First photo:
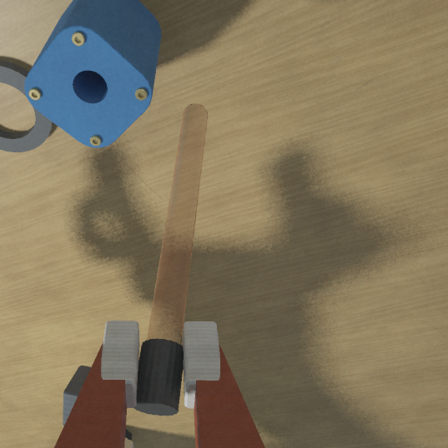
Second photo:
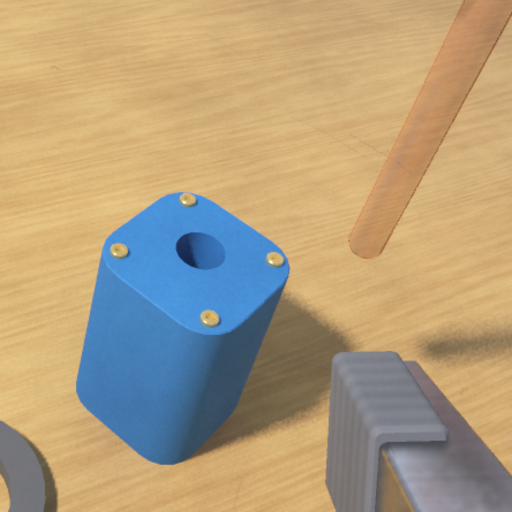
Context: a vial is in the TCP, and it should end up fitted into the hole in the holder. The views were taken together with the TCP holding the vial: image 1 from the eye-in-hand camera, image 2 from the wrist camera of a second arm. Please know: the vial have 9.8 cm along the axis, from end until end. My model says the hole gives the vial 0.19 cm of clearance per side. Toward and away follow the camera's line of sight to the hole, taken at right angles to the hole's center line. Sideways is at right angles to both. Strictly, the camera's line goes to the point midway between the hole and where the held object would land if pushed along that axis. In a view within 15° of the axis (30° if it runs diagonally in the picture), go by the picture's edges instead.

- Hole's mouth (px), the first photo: x=90, y=87
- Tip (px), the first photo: x=195, y=112
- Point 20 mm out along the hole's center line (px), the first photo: x=79, y=117
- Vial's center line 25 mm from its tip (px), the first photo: x=188, y=166
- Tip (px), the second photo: x=364, y=245
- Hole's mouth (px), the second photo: x=200, y=250
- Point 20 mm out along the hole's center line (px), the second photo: x=219, y=188
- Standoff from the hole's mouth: 9.2 mm
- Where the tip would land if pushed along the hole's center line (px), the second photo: x=352, y=272
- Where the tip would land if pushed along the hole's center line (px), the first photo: x=196, y=99

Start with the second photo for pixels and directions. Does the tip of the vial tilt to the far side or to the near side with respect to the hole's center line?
Far side

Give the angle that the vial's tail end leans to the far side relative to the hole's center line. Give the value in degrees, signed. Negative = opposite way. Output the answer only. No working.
-11
